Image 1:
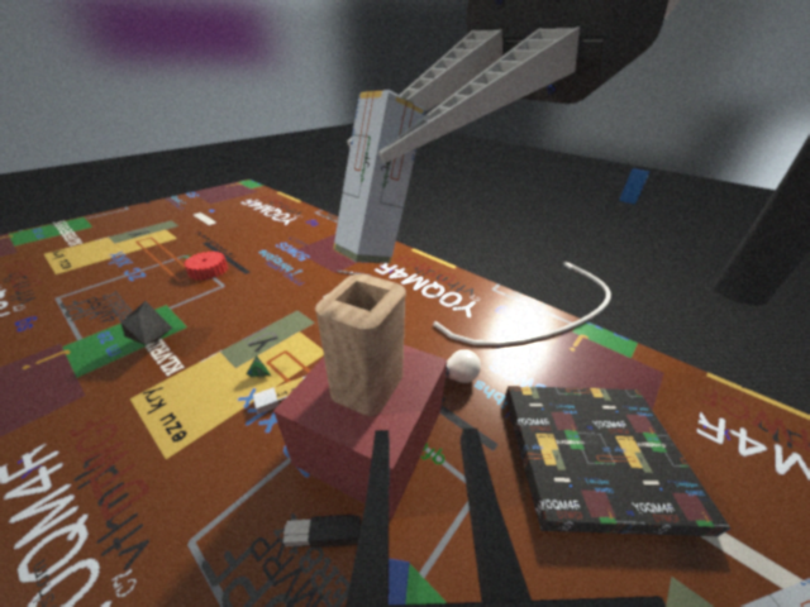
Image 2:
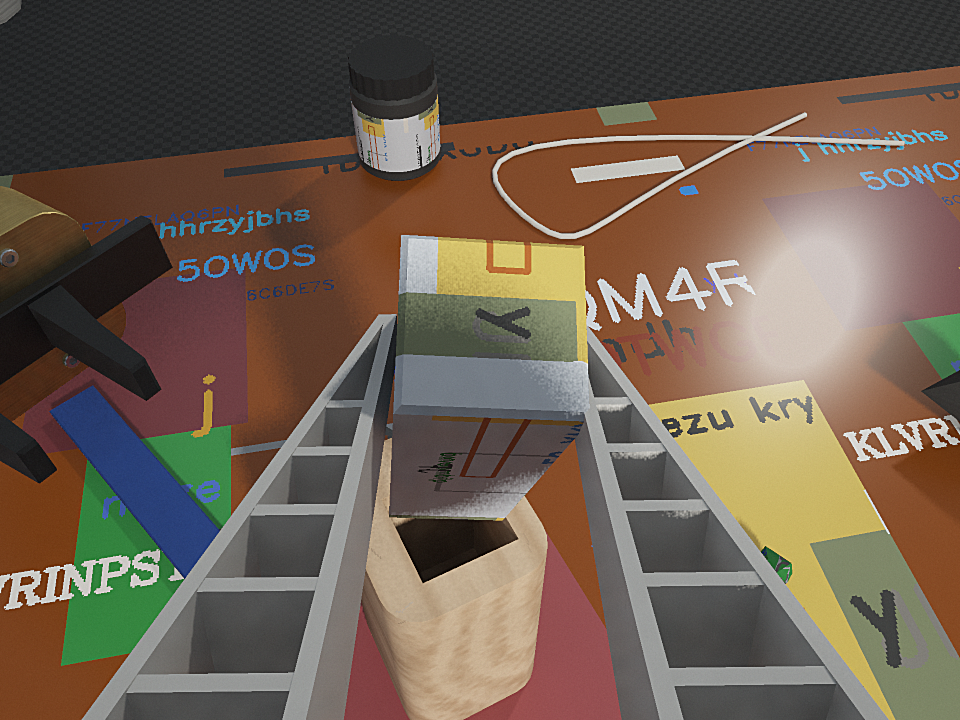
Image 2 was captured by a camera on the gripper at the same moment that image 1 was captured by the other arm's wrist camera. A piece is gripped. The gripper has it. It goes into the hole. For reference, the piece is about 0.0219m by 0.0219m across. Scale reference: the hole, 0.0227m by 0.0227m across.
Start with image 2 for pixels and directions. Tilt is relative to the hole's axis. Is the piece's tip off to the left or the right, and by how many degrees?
The left, 5°
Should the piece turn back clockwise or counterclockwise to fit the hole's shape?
counterclockwise
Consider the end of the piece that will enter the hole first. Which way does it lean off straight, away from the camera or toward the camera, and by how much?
Away from the camera, 21°
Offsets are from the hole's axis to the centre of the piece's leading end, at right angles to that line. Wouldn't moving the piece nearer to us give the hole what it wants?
No
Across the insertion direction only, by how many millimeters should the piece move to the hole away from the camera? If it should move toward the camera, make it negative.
+1.1 mm
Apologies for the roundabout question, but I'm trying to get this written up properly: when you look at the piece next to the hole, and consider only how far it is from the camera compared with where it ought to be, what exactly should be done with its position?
Move it farther from the camera
